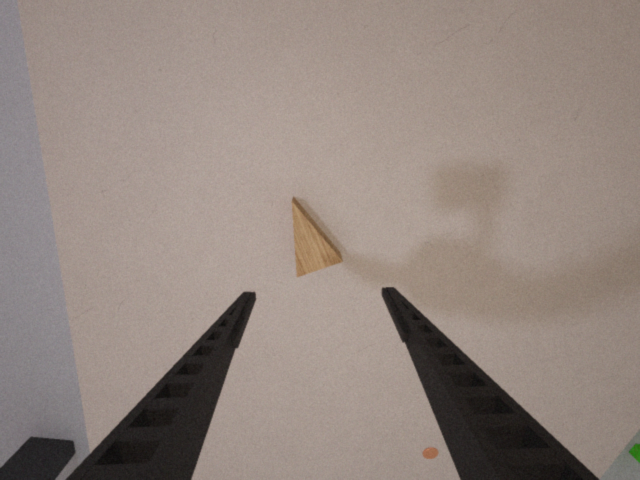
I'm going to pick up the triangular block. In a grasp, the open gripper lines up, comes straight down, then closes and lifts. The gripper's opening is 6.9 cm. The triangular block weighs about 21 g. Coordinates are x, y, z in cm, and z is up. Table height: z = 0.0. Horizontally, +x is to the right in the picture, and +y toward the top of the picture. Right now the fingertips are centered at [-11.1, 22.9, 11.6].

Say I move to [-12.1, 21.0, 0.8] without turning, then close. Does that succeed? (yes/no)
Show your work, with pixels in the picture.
Open fingertips: [270, 252] and [343, 250]
Their height above the table: 0.8 cm
Way in: clear.
The fingers overlap it by 1.5 cm from their tips.
Width at the pads: 3.6 cm
Once gripped, the pads press on it about 20° from head-on.
Weight: about 21 g
Center of mass: [311, 243], 1.1 cm horizontally from the middle of where it's gripped
The pads can hold that.
Answer: yes
